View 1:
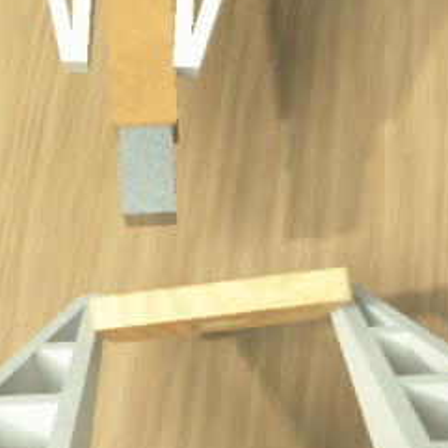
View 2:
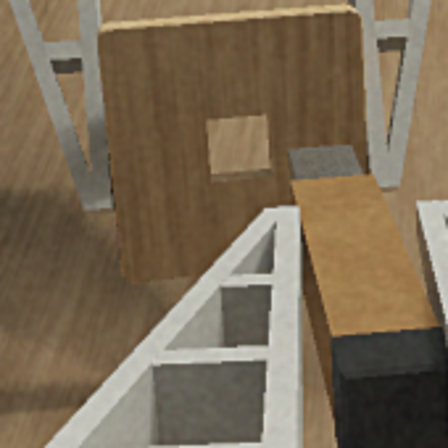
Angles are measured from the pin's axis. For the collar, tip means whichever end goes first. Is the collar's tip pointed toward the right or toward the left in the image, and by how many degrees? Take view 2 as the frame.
Toward the right, 5°

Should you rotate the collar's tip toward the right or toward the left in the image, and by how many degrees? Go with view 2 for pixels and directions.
Toward the left, 5°

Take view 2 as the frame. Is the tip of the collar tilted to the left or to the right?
The tip is tilted to the right.

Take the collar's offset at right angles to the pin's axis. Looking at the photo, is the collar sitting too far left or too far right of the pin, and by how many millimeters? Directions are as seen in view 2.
Too far left, 11.4 mm

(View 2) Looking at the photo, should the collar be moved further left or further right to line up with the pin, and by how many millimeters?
Further right, 11.4 mm

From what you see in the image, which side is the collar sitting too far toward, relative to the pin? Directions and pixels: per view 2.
The left

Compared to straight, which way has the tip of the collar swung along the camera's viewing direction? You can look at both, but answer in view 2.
Toward the camera
